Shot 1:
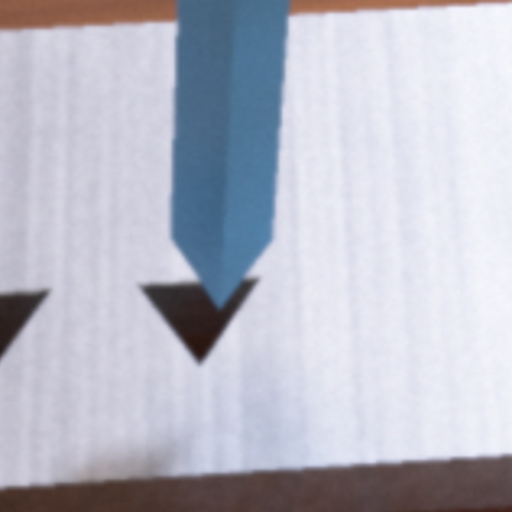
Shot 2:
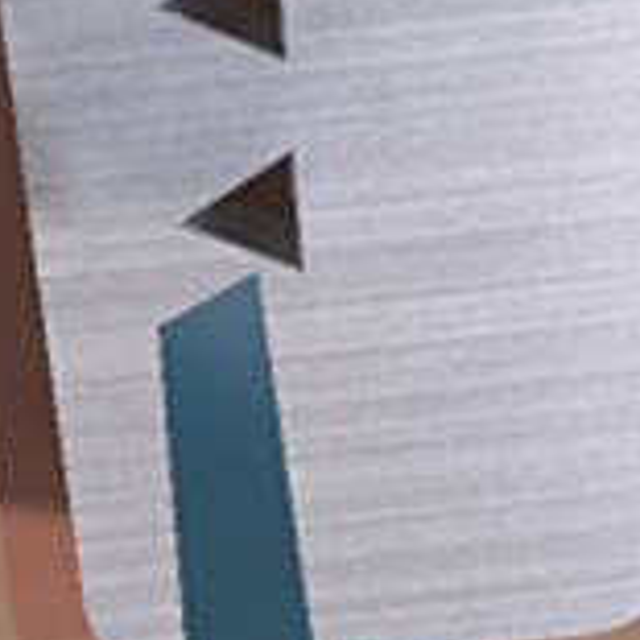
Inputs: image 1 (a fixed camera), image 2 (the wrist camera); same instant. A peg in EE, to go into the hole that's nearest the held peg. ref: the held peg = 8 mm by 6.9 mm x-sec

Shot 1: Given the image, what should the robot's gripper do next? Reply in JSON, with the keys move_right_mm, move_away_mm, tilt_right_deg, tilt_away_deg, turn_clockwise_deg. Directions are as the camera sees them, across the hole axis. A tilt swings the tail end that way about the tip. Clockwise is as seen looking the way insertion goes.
{"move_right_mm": -2.1, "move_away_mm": 3.3, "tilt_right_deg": -6, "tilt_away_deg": 0, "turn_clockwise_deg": -2}
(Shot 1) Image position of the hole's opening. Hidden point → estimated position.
(199, 309)
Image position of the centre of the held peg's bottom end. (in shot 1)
(220, 262)
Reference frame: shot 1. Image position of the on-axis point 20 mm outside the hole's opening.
(180, 147)
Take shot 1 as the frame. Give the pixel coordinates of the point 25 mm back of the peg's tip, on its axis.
(232, 42)
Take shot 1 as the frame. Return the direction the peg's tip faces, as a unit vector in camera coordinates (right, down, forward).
[-0.12, 0.67, 0.74]
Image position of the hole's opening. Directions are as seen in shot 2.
(258, 216)
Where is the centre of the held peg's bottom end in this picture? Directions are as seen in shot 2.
(225, 320)
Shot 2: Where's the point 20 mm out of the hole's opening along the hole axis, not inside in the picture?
(282, 368)
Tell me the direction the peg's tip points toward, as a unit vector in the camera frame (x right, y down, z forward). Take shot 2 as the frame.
[-0.11, -0.54, 0.84]
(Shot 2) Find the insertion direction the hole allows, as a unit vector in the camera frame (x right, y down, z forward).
[-0.10, -0.45, 0.89]
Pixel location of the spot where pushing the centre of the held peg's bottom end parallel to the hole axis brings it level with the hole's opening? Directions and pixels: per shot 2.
(217, 249)
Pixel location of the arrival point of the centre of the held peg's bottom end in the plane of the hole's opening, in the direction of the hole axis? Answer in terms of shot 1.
(228, 338)
